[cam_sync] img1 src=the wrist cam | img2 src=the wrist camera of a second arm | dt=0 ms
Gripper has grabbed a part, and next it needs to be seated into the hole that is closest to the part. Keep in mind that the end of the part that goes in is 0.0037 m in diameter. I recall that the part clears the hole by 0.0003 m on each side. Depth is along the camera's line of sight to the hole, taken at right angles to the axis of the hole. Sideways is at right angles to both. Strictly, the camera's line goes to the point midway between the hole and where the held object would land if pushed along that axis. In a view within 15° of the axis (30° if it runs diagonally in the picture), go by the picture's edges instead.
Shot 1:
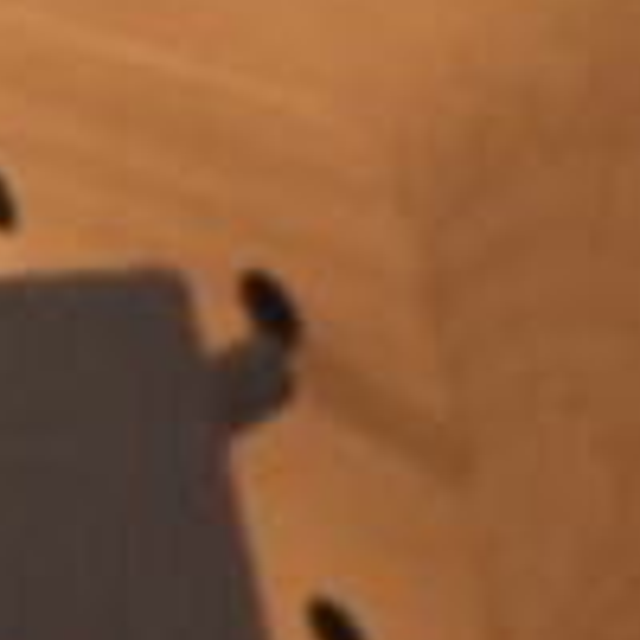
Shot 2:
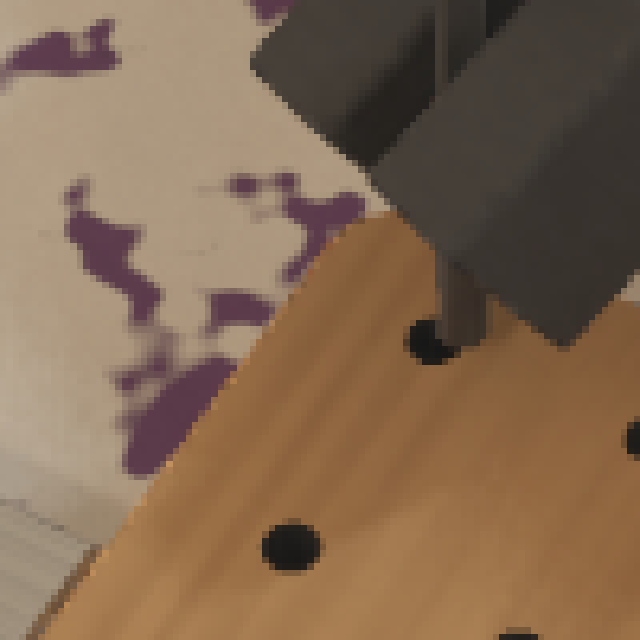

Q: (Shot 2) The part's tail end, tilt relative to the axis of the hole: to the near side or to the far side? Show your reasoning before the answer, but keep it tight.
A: Tip at (463, 331)
20 mm back along its center line: (461, 126)
If it were straight, that would be at (473, 146)
The difference has a component of 20.2 px to the far side
At about 11.66 px/mm, that's 20.2 / 11.66 = 1.7 mm
Its tail end leans asin(1.7 / 20) = 5° that way, so its tip points to the near side
Answer: far side
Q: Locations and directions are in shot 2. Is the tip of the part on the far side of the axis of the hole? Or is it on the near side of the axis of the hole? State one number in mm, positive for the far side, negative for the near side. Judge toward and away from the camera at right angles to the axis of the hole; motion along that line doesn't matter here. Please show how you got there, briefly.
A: Shot 2: tip at (463, 331), hole at (434, 341)
Shot 1: tip at (266, 370), hole at (270, 311)
Let g be the gap along the axis, d the offset away from shot 2's camera, and s the offset to the right in shot 2
s ≈ 2.1 mm
In shot 2 it looks 0.8 mm out along the axis: 0.6 g + 0.8 d - 0.01 s = 0.8
In shot 1 it looks 1.4 mm out along the axis: 0.87 g - 0.49 d + 0.08 s = 1.4
Solving: g = 1.4 mm, d = 0.0 mm
Answer: 0.0
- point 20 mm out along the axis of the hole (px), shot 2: (440, 158)
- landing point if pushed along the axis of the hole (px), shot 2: (463, 343)
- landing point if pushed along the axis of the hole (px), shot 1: (292, 354)
